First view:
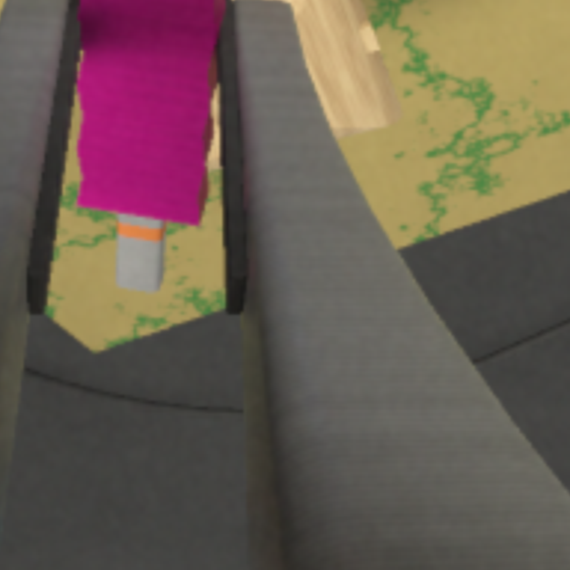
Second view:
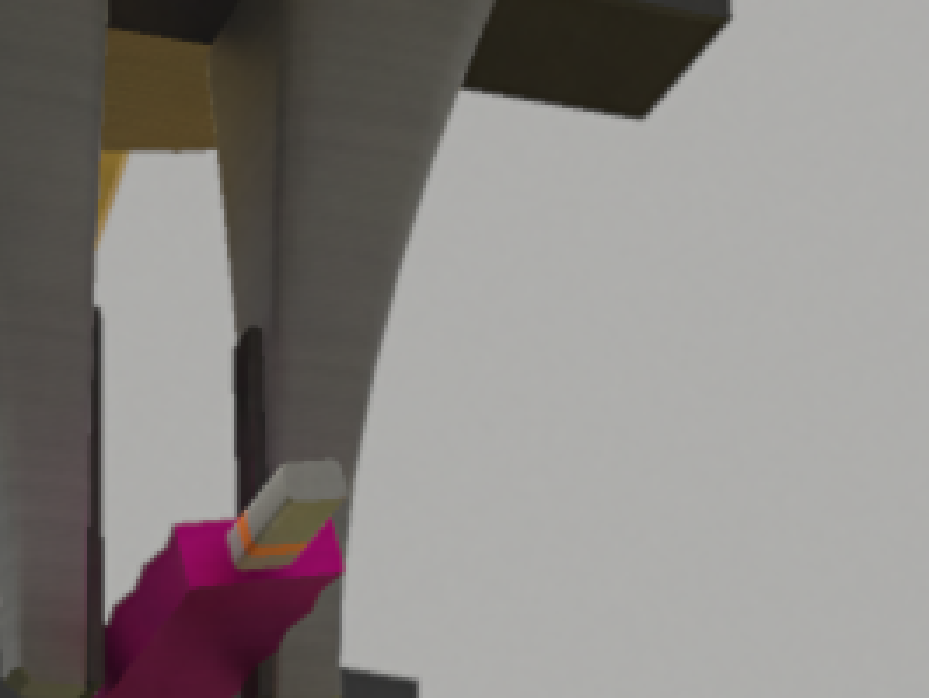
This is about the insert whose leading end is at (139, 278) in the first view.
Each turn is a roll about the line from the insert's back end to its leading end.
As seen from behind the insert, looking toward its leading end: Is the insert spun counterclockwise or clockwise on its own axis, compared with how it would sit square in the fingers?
Clockwise
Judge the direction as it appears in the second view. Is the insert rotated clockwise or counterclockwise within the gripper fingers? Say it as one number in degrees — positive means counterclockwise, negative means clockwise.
12
